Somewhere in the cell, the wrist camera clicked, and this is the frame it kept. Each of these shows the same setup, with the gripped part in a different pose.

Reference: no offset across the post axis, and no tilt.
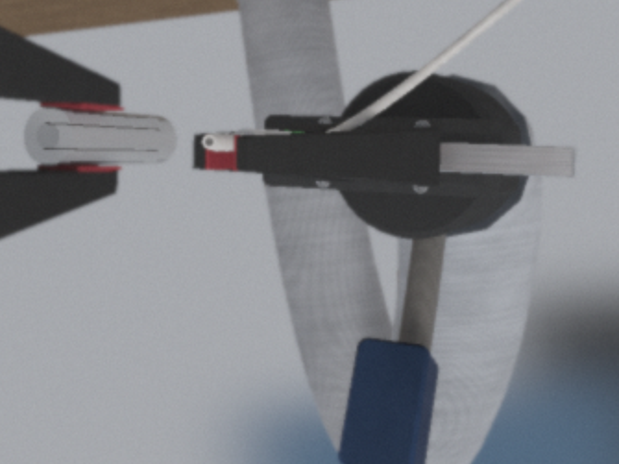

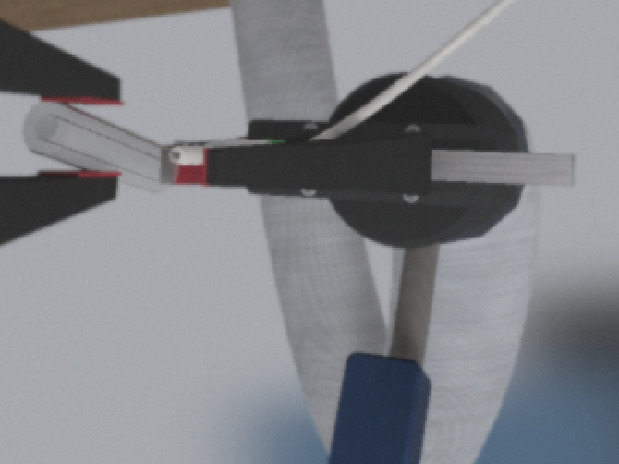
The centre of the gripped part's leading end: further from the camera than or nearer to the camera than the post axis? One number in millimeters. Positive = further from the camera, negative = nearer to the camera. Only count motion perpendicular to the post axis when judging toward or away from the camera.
0.5
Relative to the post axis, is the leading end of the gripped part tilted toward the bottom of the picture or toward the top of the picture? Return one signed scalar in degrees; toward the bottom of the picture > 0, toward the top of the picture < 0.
12
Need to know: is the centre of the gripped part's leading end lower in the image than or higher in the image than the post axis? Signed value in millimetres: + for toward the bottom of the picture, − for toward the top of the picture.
2.9
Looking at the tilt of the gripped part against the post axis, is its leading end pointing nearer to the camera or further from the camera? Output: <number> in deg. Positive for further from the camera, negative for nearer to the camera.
-2
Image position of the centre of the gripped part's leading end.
[158, 169]

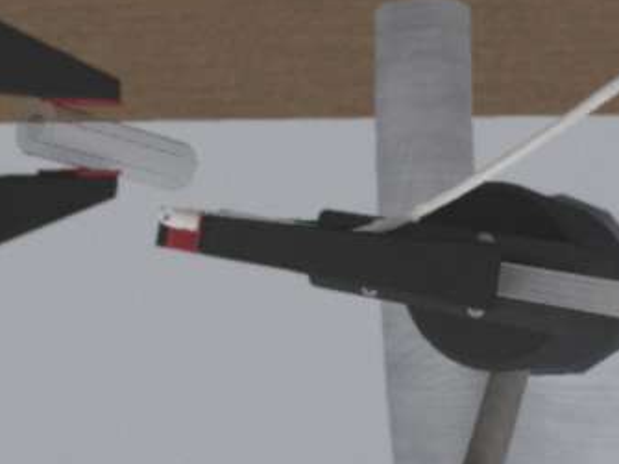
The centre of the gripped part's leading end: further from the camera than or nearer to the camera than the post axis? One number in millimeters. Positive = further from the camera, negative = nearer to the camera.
-0.8
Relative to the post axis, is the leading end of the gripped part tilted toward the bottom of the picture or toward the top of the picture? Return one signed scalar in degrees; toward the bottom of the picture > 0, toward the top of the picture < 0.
2
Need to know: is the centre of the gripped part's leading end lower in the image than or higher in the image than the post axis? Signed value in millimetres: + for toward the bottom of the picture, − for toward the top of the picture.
-9.8
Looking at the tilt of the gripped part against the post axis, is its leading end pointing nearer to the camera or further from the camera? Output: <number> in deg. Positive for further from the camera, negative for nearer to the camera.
-3
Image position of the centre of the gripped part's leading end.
[177, 166]

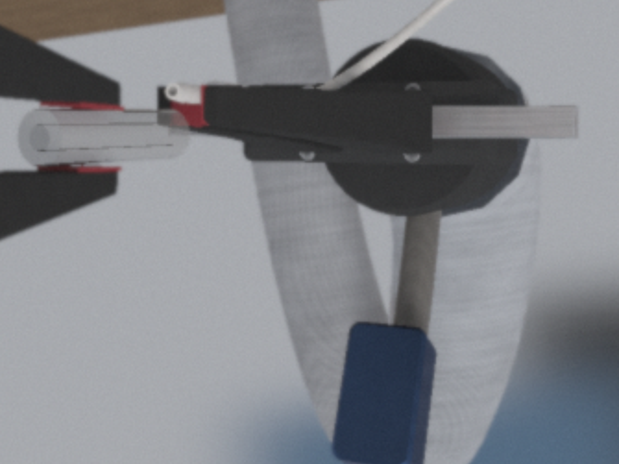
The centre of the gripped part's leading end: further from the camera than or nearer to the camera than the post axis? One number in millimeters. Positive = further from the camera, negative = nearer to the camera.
-0.7
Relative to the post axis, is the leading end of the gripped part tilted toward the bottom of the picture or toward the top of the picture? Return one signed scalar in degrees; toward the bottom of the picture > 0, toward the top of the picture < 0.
-3
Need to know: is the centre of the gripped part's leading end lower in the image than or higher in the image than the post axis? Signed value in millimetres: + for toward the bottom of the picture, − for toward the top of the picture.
8.4
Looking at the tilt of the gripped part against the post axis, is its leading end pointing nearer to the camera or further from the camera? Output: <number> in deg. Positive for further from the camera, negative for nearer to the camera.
-8
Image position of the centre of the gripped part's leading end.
[170, 134]

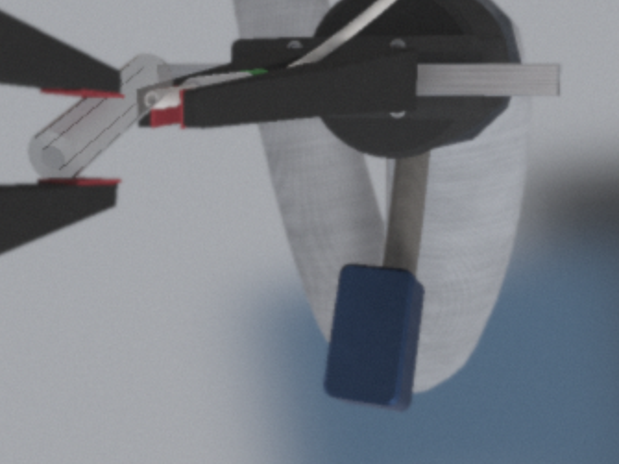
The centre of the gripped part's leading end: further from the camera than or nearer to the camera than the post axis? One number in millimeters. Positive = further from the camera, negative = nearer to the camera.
-2.4
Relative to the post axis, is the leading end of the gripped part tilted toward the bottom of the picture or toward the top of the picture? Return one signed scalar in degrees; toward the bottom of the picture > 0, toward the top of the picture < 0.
-18
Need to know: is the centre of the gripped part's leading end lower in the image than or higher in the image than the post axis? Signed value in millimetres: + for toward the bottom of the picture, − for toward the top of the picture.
-4.7
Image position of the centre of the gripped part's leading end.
[150, 76]

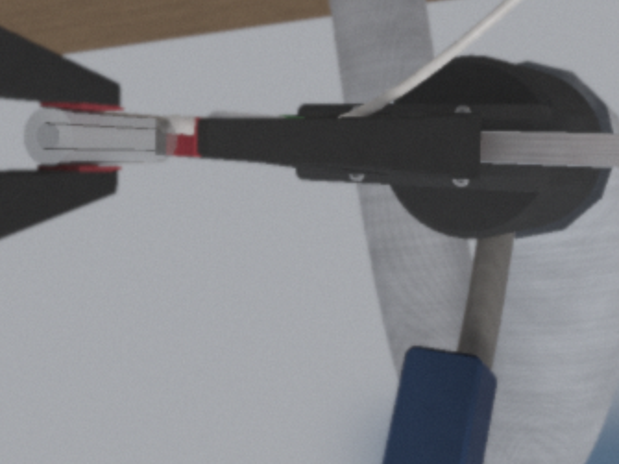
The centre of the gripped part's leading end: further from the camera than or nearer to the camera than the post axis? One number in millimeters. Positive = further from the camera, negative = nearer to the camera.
0.0
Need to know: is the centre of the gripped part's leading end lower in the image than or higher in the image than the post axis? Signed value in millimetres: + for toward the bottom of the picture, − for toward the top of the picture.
3.3
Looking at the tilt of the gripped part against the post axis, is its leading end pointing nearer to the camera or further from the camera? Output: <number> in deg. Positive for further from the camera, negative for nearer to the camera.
8
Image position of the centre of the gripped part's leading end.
[155, 139]

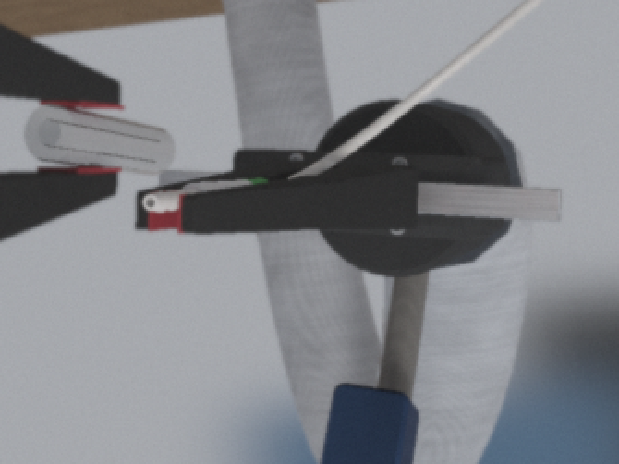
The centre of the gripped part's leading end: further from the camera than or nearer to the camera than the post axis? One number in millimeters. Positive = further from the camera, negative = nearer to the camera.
-2.0
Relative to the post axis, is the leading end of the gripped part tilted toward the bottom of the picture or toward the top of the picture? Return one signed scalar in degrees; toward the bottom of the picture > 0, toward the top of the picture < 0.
4
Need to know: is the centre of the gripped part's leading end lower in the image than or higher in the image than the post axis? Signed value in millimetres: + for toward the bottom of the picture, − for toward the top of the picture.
-10.1
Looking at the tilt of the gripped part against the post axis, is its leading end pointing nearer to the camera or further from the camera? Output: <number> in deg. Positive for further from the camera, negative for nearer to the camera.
1
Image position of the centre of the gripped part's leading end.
[154, 151]
